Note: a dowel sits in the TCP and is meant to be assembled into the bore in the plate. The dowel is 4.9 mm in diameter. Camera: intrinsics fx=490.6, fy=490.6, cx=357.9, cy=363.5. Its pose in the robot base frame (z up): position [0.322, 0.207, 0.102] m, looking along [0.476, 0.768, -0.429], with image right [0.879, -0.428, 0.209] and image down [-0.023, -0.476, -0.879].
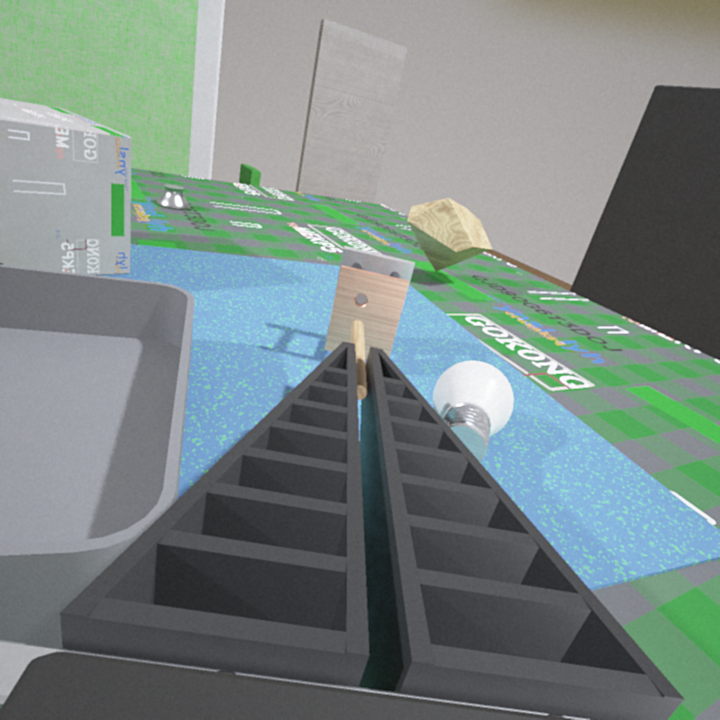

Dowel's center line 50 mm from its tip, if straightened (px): [343, 384]
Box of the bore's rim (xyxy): [354, 294, 367, 306]
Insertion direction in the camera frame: [0.08, -0.42, 0.90]
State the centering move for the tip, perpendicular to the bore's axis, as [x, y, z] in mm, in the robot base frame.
[-1.1, 0.6, 1.5]
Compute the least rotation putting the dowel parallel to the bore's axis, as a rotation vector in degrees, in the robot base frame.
[1, 0, -5]
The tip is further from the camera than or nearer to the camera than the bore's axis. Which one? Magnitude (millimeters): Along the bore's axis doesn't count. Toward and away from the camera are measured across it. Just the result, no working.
Further, 1.4 mm
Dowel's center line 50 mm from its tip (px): [358, 385]
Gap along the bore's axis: 28.1 mm
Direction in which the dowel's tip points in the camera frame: [-0.01, -0.42, 0.91]
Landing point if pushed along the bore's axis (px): [362, 304]
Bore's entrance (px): [360, 300]
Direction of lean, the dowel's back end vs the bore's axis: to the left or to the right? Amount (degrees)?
Right, 5°
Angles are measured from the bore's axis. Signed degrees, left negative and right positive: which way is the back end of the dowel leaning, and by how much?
+5°
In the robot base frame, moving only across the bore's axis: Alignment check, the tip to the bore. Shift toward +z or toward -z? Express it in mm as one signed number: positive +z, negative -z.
1.5
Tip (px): [357, 326]
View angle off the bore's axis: 18°
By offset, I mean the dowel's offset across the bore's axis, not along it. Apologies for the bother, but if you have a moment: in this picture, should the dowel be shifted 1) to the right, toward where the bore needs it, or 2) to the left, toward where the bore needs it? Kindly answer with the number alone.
2
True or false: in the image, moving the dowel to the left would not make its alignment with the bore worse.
True
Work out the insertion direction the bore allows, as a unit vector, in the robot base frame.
[0.51, 0.86, 0.00]
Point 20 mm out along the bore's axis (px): [356, 315]
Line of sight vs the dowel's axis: 21°
